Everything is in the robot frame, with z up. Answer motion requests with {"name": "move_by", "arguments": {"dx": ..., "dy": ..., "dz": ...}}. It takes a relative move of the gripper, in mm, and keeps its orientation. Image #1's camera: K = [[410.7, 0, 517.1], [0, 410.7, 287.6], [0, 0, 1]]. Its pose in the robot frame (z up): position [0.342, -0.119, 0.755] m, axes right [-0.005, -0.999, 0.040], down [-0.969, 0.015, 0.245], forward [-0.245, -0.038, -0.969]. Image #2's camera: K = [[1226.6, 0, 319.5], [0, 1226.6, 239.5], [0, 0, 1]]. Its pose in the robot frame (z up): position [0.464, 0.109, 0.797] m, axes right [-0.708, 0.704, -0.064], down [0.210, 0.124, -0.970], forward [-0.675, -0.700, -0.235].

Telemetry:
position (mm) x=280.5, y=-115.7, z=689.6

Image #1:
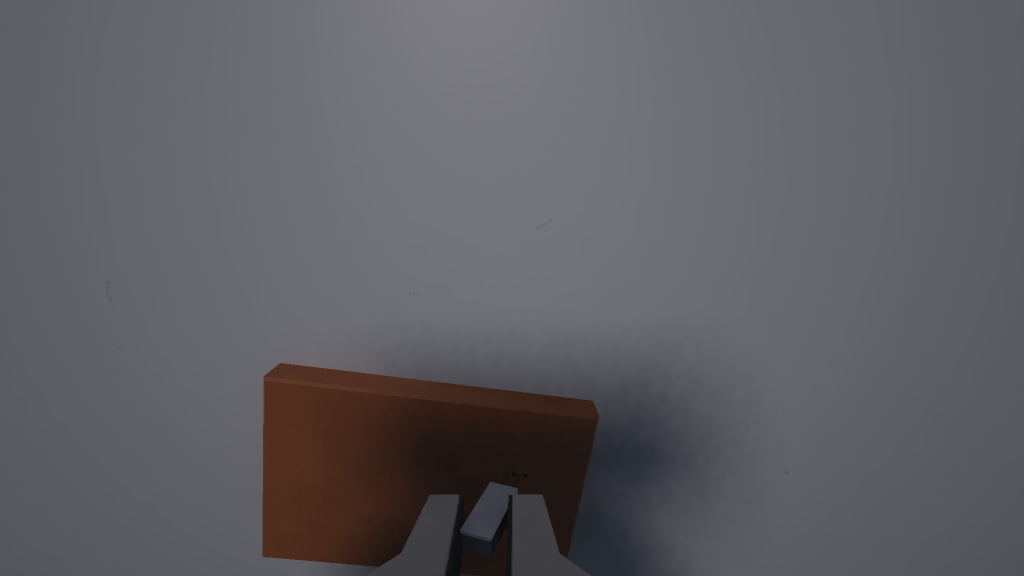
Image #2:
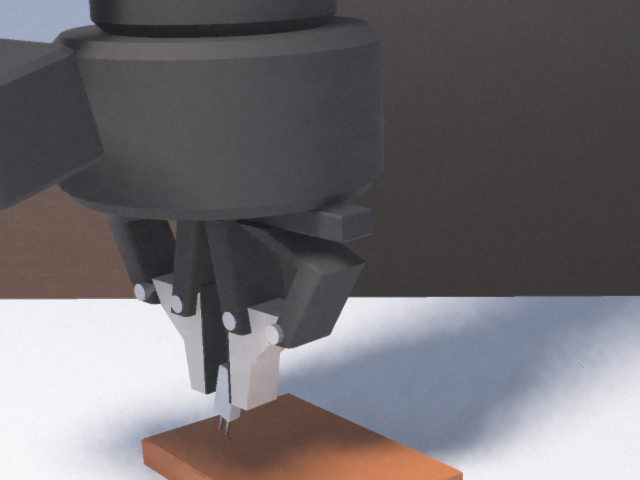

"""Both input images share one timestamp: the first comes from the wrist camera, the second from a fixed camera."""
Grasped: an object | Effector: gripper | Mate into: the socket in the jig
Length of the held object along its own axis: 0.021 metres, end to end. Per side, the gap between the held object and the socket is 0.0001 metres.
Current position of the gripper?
x=280.5, y=-115.7, z=689.6
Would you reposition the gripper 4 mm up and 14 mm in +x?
{"name": "move_by", "arguments": {"dx": 14.0, "dy": 0.0, "dz": 4.0}}
